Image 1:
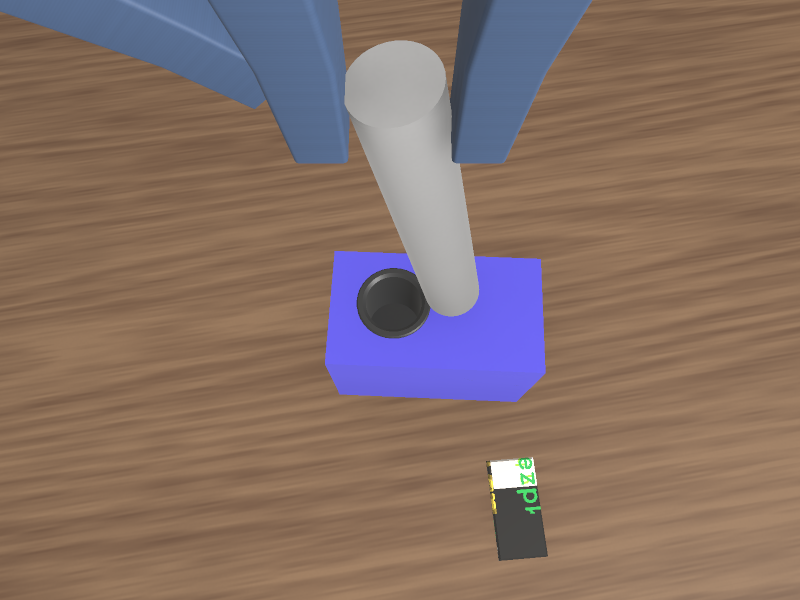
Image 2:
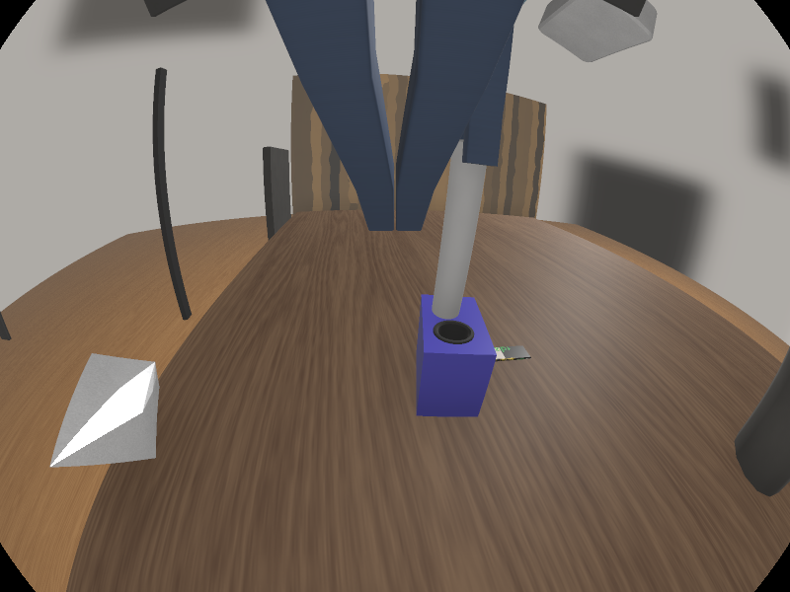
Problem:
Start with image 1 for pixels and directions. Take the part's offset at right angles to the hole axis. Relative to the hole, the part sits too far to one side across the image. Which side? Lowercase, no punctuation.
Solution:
right

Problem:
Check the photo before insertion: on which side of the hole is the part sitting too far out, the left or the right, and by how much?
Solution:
The right, 16.8 mm

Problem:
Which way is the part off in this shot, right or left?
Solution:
It's off to the right.

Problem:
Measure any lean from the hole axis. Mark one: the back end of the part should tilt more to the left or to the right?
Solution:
right

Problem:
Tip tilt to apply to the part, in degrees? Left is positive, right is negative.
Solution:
+10°

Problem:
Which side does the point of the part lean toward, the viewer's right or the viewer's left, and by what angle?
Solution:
The viewer's right, 10°

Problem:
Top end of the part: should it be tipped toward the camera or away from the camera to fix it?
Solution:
away

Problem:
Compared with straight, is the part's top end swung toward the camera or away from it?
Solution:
The top end is swung toward the camera.

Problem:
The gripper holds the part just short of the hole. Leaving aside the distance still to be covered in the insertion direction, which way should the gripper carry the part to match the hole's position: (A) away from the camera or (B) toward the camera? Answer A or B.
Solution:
B

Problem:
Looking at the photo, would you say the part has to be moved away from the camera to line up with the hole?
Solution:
No

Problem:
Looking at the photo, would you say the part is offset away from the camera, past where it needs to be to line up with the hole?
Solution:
Yes
